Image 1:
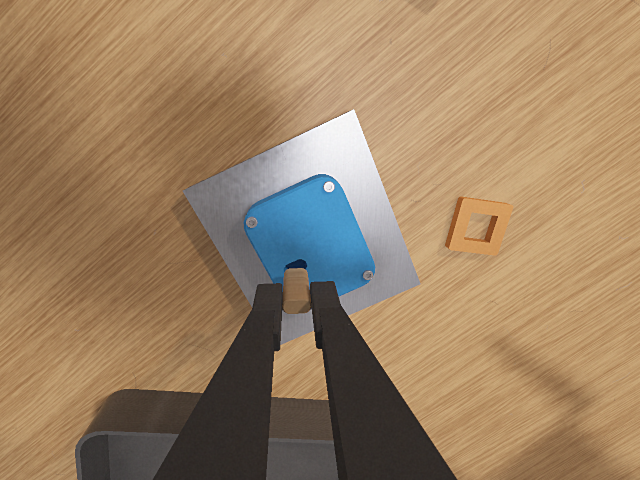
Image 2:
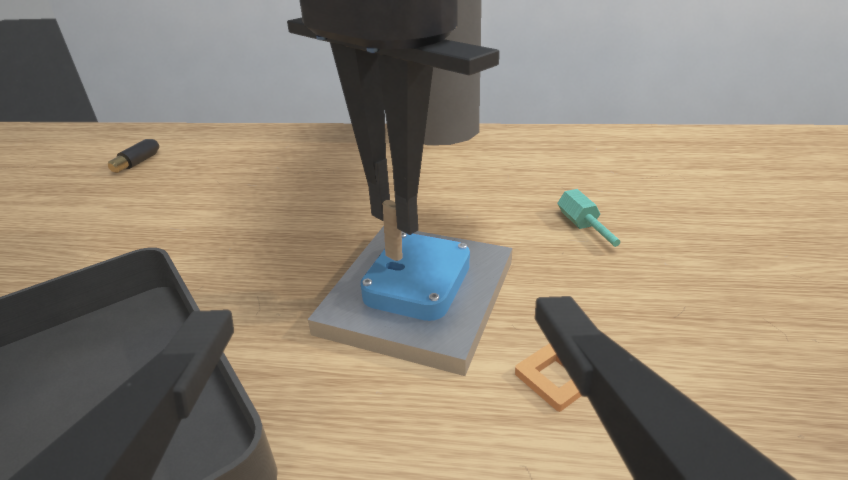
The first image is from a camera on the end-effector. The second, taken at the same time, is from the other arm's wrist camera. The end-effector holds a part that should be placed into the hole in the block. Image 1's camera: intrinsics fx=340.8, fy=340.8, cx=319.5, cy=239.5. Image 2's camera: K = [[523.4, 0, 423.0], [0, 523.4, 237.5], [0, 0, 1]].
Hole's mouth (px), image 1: (295, 267)
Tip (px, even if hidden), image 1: (295, 274)
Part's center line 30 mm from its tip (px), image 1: (296, 303)
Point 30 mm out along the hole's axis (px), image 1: (296, 297)
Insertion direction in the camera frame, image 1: [-0.08, -0.32, 0.94]
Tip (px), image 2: (393, 256)
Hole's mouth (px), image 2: (394, 266)
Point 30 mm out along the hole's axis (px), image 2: (390, 220)
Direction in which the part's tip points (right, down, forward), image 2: [0.01, 0.85, 0.53]
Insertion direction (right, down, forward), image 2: [0.04, 0.83, 0.56]
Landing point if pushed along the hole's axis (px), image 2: (394, 266)
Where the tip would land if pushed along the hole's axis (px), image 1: (295, 268)

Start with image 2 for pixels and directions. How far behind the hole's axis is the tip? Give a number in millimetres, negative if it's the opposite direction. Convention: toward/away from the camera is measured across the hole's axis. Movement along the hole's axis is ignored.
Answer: 0

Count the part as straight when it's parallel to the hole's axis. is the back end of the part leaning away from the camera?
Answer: yes

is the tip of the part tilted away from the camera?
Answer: no

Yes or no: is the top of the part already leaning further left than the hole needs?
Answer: no

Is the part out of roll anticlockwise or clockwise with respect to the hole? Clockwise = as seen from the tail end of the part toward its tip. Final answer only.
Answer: Clockwise

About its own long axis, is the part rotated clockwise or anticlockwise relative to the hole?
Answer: Clockwise

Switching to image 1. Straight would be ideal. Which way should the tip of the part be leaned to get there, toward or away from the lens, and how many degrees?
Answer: Toward the lens, 3°

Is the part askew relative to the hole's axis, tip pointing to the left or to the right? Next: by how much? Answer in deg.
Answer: 0°

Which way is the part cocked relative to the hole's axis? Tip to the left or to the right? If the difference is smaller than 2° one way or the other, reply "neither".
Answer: neither
